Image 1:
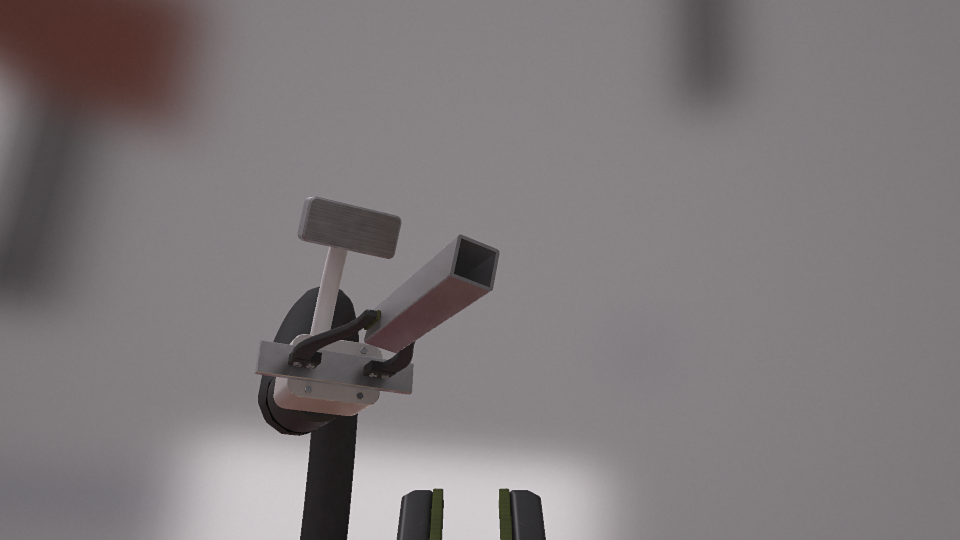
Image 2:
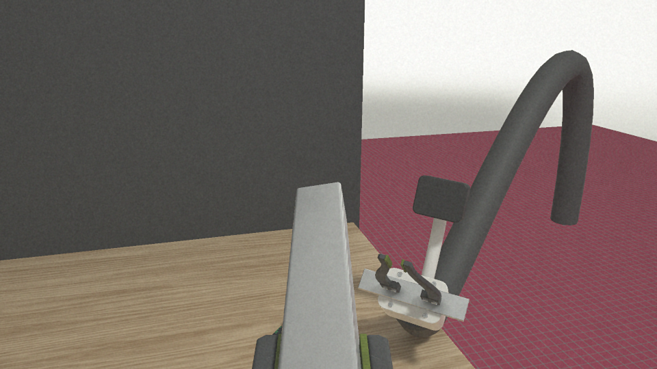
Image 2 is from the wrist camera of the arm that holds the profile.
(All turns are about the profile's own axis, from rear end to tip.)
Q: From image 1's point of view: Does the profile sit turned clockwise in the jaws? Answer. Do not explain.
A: Yes
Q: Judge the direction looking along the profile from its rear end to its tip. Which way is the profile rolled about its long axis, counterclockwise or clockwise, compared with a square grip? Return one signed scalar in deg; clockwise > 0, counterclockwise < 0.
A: -9
